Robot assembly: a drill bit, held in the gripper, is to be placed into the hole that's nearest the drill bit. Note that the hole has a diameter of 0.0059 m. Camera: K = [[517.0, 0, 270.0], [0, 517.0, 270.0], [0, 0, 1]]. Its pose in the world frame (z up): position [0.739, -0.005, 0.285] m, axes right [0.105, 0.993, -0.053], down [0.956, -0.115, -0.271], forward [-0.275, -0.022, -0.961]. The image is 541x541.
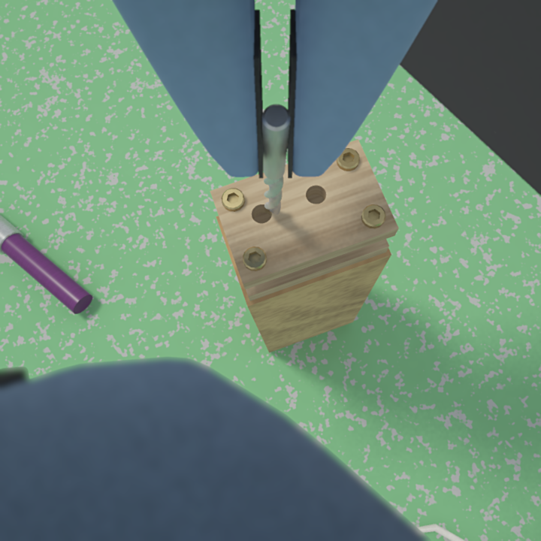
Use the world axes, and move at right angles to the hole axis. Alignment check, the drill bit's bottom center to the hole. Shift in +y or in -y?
-y
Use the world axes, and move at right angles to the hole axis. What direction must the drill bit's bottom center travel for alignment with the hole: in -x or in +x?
+x
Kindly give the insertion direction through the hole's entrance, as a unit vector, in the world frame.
[0.00, 0.00, -1.00]
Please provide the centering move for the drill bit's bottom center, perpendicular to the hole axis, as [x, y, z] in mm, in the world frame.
[0.7, -3.3, 0.0]
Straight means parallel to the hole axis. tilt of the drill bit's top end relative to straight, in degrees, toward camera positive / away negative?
+9°
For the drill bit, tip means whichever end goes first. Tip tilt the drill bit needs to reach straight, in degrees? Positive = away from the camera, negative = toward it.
-9°
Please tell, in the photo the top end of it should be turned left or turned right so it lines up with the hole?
left
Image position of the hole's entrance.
(261, 213)
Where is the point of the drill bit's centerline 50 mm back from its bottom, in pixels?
(275, 145)
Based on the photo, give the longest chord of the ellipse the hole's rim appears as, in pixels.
21 px
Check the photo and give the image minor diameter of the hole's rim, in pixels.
19 px
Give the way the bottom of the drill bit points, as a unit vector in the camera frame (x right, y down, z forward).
[-0.01, 0.12, 0.99]
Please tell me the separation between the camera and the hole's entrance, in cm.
15.0 cm
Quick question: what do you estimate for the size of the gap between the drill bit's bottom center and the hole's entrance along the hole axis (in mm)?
1.6 mm
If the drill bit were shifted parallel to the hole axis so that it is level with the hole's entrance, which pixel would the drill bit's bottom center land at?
(272, 210)
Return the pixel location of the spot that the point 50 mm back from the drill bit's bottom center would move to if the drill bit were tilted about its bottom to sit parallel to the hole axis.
(259, 107)
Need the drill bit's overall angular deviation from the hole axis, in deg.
10°
